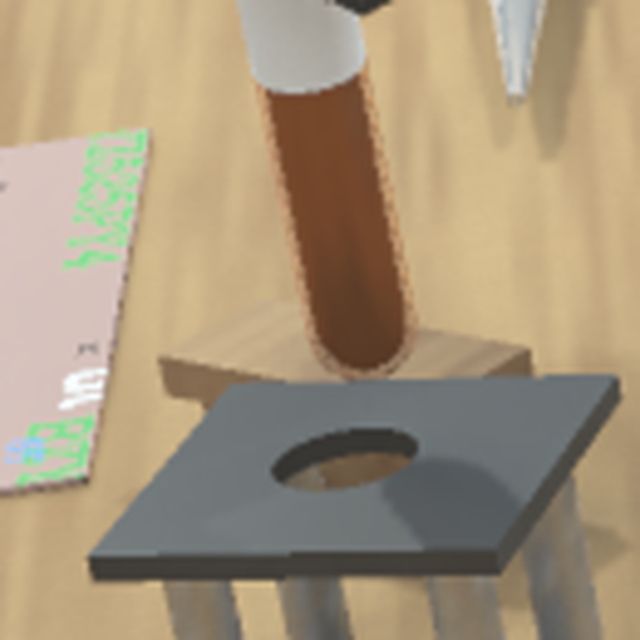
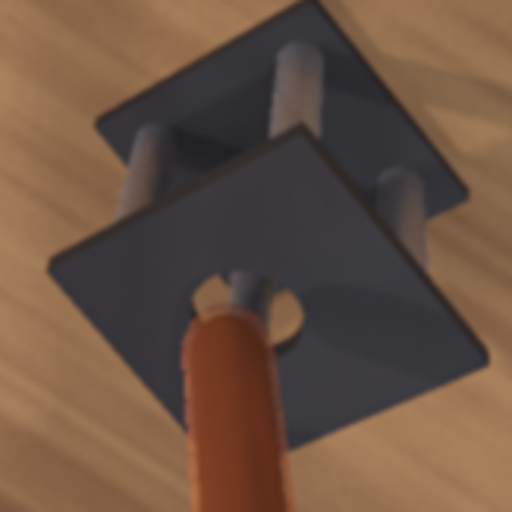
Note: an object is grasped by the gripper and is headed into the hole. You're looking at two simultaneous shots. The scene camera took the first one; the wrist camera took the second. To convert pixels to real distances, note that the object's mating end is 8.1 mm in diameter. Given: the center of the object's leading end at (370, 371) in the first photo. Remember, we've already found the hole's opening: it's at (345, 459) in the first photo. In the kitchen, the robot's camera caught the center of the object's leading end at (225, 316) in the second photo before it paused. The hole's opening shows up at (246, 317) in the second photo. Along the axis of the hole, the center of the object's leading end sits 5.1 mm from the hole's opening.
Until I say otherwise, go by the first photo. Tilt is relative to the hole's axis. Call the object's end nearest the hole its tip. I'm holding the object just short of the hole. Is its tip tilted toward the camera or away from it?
Away from the camera.
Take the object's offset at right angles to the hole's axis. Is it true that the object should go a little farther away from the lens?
No
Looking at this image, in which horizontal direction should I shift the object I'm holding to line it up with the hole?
To the left.
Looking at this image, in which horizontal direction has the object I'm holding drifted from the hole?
To the right.
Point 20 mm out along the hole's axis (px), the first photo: (295, 213)
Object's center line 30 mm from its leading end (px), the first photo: (302, 32)
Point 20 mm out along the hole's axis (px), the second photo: (226, 490)
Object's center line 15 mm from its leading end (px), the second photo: (239, 463)
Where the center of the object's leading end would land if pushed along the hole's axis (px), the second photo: (230, 278)
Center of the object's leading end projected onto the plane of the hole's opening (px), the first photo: (383, 432)
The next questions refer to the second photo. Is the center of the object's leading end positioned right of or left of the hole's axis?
Left
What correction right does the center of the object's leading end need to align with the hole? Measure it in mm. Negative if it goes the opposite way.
2
